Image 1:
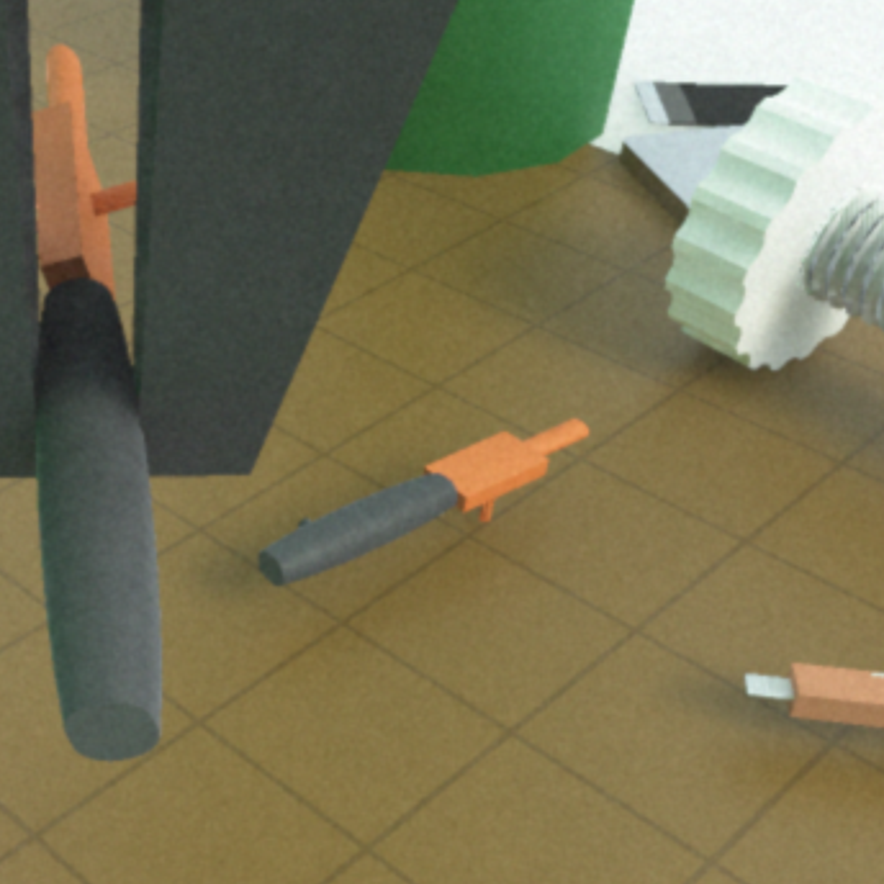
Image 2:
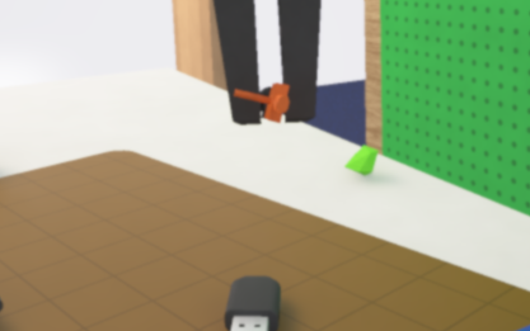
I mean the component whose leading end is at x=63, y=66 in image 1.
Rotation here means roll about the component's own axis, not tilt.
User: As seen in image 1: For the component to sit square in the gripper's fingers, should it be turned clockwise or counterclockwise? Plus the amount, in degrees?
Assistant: 16 degrees clockwise
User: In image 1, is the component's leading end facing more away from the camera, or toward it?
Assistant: Away
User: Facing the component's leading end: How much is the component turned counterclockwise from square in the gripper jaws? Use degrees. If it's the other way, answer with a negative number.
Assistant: -16
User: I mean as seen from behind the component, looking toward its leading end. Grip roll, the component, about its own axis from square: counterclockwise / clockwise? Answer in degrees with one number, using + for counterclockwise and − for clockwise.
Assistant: 16
